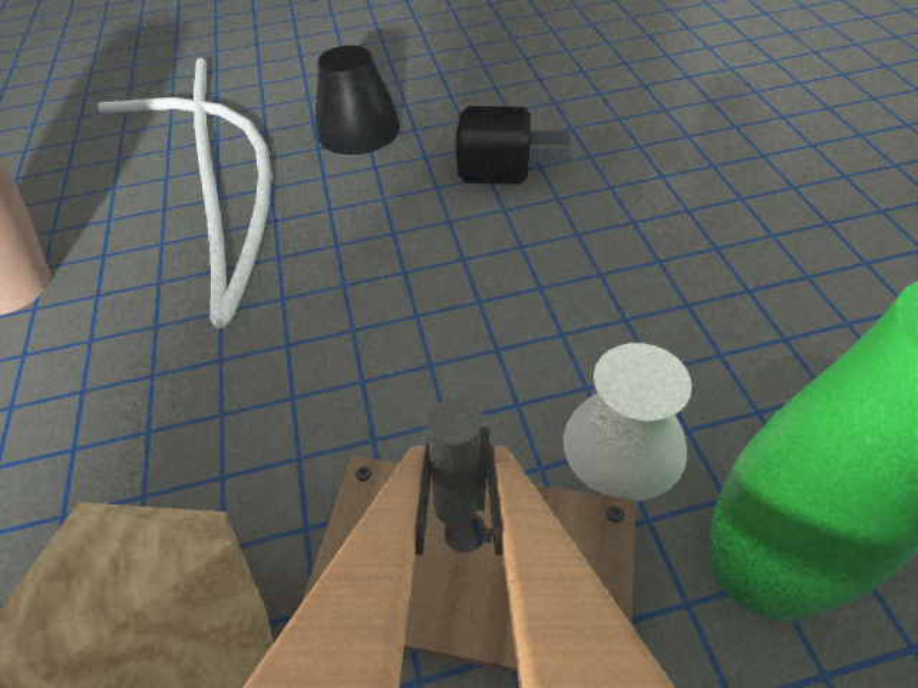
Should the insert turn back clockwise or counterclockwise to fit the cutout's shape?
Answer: clockwise
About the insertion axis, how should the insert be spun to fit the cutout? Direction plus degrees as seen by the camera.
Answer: CW 12°
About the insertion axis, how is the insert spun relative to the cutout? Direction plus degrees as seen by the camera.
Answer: CCW 12°
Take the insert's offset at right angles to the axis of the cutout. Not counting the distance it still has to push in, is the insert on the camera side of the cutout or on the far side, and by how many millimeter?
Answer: On the camera side, 4.2 mm.
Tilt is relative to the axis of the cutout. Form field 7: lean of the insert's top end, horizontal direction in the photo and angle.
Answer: Right, 4°
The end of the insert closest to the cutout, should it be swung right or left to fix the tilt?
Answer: It should be swung right.
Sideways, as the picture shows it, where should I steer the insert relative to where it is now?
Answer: Further right
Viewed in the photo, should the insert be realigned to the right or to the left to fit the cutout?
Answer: Right
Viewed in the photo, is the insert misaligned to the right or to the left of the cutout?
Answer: Left
